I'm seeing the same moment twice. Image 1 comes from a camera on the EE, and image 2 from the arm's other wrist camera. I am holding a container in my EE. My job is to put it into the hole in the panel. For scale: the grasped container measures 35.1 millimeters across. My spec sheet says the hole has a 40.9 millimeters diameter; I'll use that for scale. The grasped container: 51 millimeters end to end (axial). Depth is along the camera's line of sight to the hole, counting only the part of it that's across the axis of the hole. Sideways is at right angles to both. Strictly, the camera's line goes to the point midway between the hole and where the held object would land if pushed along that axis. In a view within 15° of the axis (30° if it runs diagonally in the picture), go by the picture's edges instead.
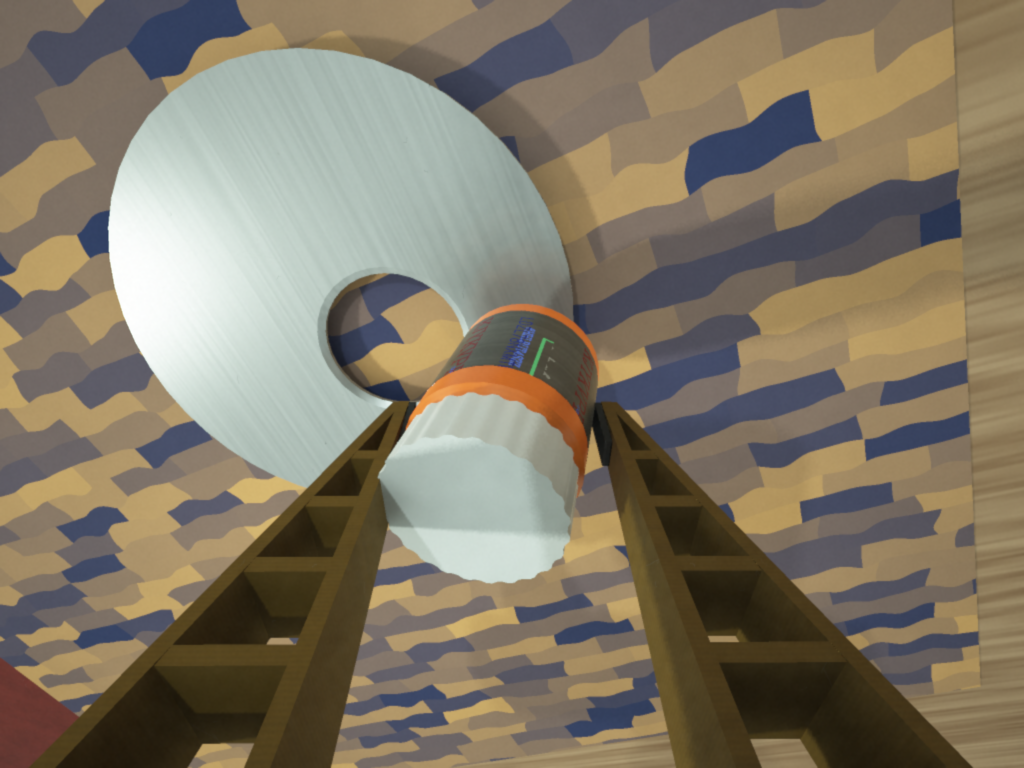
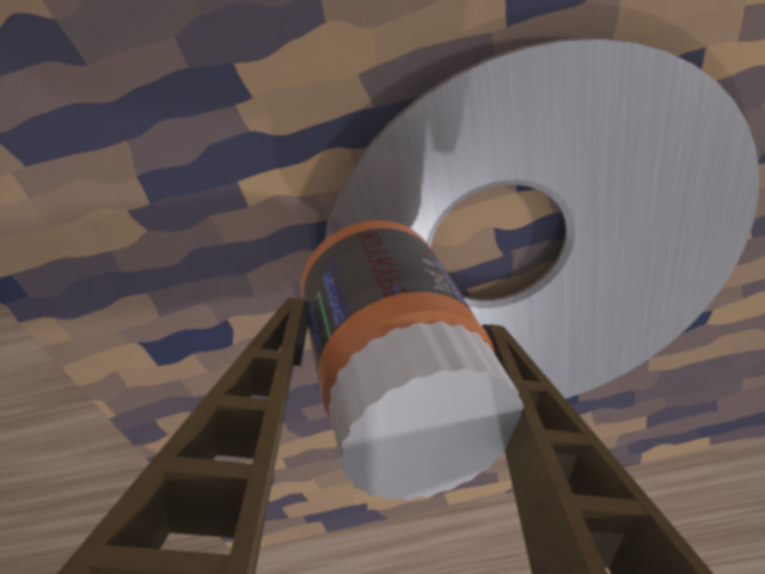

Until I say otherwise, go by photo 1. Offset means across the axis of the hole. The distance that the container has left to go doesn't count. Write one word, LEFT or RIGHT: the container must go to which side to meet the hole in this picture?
LEFT
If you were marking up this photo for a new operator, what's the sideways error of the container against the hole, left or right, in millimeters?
Right, 35.7 mm
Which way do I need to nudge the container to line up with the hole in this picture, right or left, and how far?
Left, 35.7 mm
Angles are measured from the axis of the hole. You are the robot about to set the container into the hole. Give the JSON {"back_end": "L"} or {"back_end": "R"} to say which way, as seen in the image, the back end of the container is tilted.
{"back_end": "L"}
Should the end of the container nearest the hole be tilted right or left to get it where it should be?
left
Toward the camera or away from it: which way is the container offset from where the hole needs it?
Toward
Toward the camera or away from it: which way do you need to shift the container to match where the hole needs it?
Away
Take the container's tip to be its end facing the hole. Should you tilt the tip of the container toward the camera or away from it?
away
